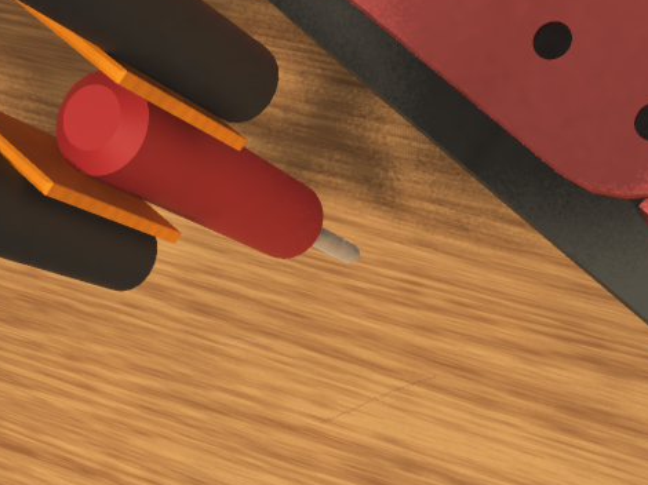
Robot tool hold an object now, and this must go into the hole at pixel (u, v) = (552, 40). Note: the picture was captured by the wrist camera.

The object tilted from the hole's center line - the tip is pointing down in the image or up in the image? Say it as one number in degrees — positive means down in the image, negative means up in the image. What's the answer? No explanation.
3

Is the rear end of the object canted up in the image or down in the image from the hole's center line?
Up
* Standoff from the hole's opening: 0.2 mm
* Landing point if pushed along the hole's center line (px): (359, 258)
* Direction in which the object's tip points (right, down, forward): [0.46, 0.01, 0.89]
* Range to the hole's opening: 20.3 cm
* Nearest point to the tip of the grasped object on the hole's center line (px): (552, 40)
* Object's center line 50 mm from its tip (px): (233, 192)
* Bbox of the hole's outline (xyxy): [532, 21, 572, 59]

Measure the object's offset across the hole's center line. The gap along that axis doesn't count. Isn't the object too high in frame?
No

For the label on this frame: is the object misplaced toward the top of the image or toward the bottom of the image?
Bottom
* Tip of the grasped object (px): (358, 258)

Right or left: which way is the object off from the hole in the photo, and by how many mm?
Left, 28.3 mm

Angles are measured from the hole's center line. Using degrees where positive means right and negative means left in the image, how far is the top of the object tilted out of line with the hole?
-2°
